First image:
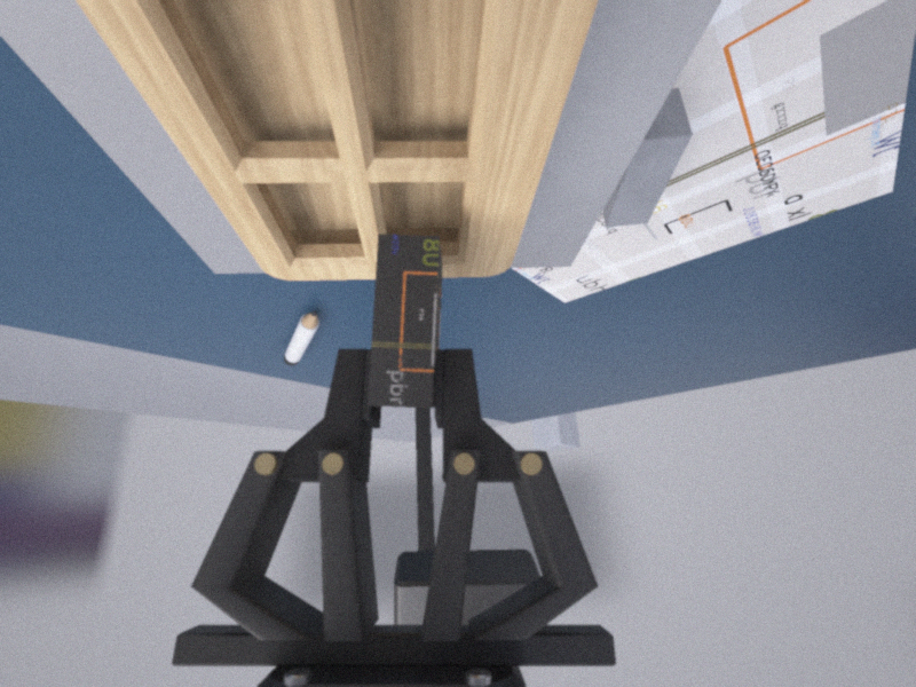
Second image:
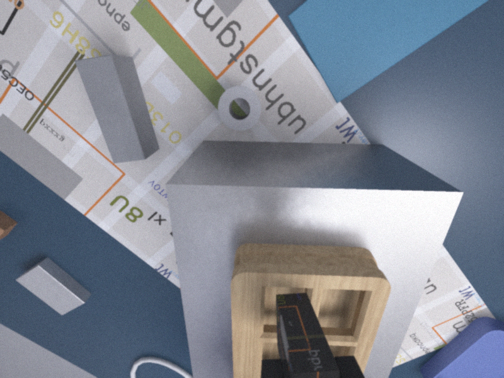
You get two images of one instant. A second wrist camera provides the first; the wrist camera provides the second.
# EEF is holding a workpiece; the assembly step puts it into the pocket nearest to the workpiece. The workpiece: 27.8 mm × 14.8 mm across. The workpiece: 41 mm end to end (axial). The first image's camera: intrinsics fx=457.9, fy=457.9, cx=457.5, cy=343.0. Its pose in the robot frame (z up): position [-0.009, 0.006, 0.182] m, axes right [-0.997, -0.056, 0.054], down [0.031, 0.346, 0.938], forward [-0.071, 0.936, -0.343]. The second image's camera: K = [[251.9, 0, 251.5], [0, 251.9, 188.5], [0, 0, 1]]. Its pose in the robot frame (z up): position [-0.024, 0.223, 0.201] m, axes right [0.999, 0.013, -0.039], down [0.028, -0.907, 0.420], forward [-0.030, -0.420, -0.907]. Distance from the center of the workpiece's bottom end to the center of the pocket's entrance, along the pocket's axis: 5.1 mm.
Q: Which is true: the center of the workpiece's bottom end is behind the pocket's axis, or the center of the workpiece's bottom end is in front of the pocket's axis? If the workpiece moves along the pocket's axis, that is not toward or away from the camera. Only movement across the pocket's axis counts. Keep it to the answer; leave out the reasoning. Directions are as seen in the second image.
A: in front
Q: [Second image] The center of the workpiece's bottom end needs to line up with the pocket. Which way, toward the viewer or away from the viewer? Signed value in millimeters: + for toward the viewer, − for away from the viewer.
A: -3.0
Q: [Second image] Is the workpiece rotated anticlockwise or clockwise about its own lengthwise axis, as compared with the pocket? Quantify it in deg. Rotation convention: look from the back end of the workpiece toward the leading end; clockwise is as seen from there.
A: anticlockwise, 3°
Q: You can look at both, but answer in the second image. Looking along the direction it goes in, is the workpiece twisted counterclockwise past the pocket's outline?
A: Yes.
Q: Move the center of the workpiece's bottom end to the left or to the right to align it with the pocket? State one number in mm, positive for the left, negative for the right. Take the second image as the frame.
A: 3.2
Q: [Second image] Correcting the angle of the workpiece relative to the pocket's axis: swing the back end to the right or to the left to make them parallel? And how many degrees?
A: left, 6°
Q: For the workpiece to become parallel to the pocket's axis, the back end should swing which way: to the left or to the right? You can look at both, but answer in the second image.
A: left
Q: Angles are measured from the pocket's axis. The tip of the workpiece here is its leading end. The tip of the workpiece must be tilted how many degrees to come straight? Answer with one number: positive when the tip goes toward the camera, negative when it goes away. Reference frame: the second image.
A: +13°
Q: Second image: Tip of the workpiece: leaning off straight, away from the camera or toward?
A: Away
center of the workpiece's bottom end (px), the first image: (414, 253)
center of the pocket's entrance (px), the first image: (423, 229)
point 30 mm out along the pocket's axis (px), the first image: (426, 333)
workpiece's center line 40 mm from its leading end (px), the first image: (406, 401)
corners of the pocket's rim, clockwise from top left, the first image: (377, 188), (466, 187), (458, 261), (390, 262)
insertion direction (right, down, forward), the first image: [-0.05, -0.94, 0.34]
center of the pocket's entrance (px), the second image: (284, 314)
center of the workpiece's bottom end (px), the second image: (291, 319)
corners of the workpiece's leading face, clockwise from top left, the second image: (275, 294), (306, 292), (306, 342), (277, 344)
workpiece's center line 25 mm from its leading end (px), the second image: (304, 364)
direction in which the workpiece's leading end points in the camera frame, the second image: [-0.04, -0.20, 0.98]
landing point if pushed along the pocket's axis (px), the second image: (290, 310)
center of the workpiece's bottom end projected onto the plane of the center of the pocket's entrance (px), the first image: (413, 237)
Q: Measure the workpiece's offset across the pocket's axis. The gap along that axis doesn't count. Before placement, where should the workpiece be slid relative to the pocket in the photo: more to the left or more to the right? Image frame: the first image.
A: It should be slid more to the right.
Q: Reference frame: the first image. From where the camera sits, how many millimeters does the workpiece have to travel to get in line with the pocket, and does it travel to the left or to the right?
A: 2.7 mm, to the right
